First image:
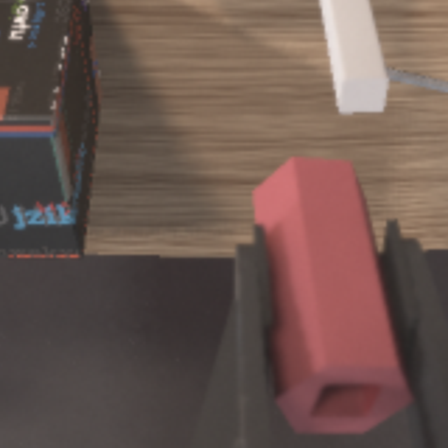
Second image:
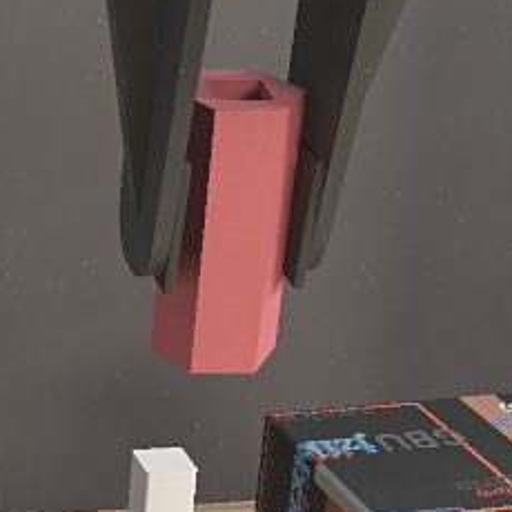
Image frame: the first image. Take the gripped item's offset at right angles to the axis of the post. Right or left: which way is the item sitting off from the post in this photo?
left

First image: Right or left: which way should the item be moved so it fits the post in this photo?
right

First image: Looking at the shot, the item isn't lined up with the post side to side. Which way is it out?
Left

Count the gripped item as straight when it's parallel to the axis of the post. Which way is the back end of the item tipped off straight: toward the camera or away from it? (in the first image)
The back end is tipped toward the camera.

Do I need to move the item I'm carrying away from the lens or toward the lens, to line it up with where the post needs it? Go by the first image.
I need to move it toward the lens.

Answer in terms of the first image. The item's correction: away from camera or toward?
Toward the camera.

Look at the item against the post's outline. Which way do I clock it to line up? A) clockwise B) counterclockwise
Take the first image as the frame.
B

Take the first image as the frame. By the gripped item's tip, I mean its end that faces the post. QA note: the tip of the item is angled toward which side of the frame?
Left
